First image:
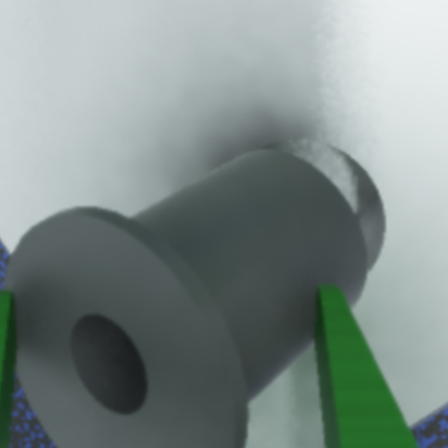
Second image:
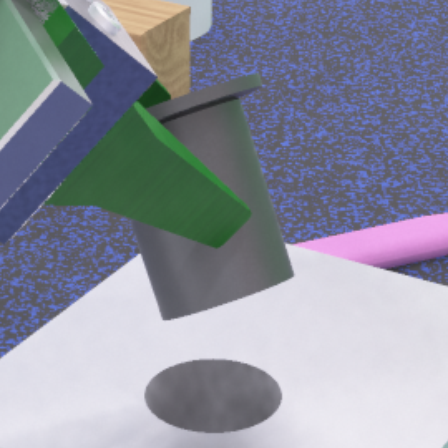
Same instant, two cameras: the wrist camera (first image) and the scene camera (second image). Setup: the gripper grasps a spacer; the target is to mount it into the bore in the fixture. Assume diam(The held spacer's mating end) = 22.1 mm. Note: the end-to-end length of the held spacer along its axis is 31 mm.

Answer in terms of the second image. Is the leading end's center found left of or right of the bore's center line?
Right
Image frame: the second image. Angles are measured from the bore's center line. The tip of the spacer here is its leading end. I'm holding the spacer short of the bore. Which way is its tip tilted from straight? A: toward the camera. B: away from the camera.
A
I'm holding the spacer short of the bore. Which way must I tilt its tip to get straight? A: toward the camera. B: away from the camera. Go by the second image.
B
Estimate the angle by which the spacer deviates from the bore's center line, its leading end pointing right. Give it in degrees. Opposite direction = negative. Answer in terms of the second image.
19
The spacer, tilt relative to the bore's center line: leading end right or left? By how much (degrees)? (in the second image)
Right, 19°
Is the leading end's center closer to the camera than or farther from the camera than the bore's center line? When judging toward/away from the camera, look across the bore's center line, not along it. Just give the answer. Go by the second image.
Farther
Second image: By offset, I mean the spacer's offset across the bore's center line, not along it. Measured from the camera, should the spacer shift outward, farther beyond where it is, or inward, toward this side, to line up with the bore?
Inward
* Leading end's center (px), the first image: [284, 238]
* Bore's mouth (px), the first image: [301, 220]
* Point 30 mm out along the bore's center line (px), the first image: [290, 305]
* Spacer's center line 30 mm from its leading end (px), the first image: [114, 359]
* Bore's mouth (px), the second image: [213, 394]
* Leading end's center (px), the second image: [228, 297]
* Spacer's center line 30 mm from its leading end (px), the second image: [168, 112]
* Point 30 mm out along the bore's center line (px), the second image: [215, 228]
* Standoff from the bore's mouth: 16.7 mm
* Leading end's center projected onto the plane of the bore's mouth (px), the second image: [226, 387]
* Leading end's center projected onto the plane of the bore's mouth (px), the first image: [291, 199]
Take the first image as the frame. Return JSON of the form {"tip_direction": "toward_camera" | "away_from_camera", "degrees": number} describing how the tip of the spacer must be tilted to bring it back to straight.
{"tip_direction": "away_from_camera", "degrees": 14}
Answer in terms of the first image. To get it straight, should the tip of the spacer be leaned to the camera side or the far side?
Lean it 14° to the far side.
